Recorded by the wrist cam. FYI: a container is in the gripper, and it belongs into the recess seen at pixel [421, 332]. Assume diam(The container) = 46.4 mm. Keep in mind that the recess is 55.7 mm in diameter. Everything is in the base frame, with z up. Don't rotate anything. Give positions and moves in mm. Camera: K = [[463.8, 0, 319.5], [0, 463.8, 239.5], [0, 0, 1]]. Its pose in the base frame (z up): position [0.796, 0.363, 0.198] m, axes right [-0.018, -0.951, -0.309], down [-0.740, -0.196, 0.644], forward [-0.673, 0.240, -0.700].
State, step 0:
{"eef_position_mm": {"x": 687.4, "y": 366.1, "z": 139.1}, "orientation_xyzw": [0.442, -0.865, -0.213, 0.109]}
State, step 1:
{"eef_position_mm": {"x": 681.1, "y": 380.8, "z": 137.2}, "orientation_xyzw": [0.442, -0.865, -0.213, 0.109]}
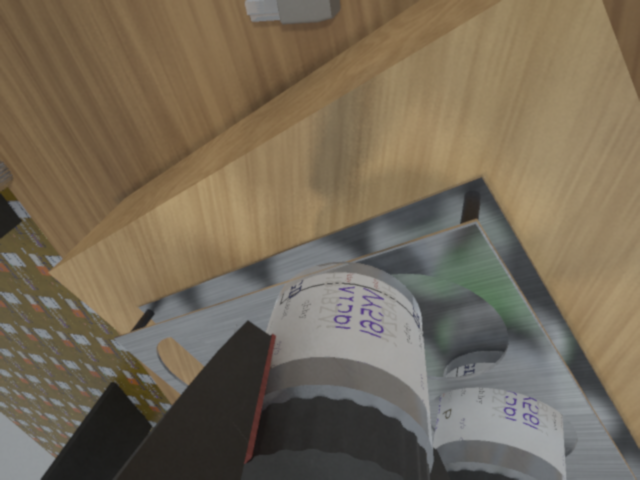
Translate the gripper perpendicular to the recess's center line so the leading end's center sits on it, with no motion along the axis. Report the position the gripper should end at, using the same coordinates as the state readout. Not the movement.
{"x": 667.9, "y": 357.3, "z": 137.2}
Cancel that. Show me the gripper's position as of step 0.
{"x": 687.4, "y": 366.1, "z": 139.1}
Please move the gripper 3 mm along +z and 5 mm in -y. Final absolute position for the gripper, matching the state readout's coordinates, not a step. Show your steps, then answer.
Now at {"x": 681.1, "y": 380.8, "z": 137.2}
Move by {"x": 0.0, "y": -5.0, "z": 3.0}
x: 681.1 + 0.0 = 681.1
y: 380.8 - 5.0 = 375.8
z: 137.2 + 3.0 = 140.2
Final answer: {"x": 681.1, "y": 375.8, "z": 140.2}
